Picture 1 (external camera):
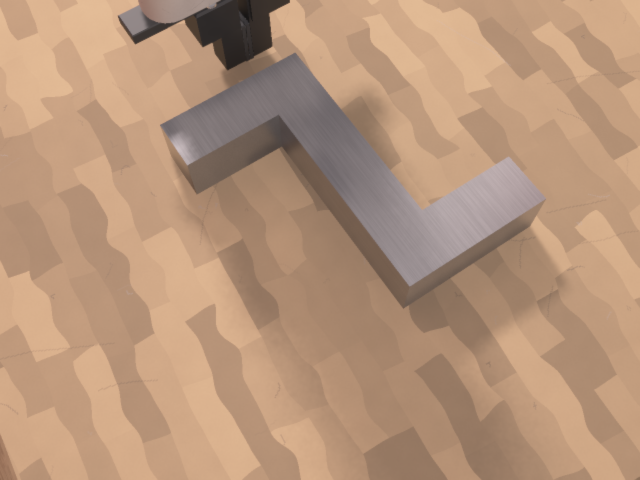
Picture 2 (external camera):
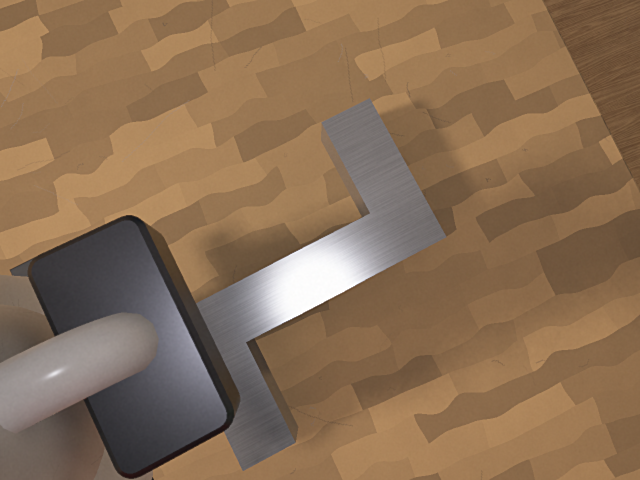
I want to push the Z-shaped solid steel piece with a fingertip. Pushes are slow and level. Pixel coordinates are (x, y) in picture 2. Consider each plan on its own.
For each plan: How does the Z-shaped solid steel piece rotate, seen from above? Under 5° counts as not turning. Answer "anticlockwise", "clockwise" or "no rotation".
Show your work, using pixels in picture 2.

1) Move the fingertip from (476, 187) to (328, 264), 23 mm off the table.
Center of mass: (309, 278)
Looking along the push, its line passes 1 mm right of the center of mass.
That leaves almost no lever to turn it.
Answer: no rotation

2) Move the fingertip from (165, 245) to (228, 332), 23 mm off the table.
Center of mass: (309, 278)
Looking along the push, its line passes 45 mm right of the center of mass.
Pushing on the right turns it counterclockwise.
Answer: anticlockwise

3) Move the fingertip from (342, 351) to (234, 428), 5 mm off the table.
Center of mass: (309, 278)
Looking along the push, its line passes 38 mm left of the center of mass.
Pushing on the left turns it clockwise.
Answer: clockwise

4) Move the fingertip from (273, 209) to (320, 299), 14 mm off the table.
Center of mass: (309, 278)
The line of the push goes through the center of mass.
That leaves almost no lever to turn it.
Answer: no rotation

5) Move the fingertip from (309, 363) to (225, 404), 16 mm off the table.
Center of mass: (309, 278)
Looking along the push, its line passes 36 mm left of the center of mass.
Pushing on the left turns it clockwise.
Answer: clockwise
